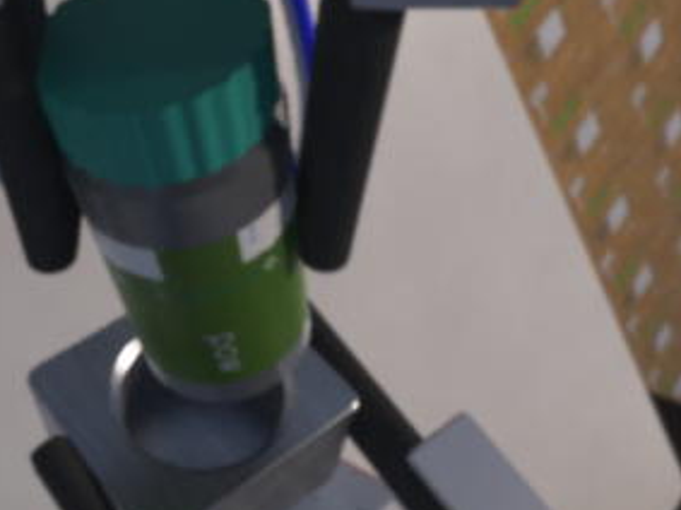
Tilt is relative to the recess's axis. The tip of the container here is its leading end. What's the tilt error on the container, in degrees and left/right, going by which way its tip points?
9° right

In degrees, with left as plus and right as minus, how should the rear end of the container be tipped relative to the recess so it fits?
-9°

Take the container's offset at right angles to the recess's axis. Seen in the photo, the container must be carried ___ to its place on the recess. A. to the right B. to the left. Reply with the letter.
B

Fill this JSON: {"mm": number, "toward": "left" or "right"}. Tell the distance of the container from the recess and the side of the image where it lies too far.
{"mm": 5.3, "toward": "right"}
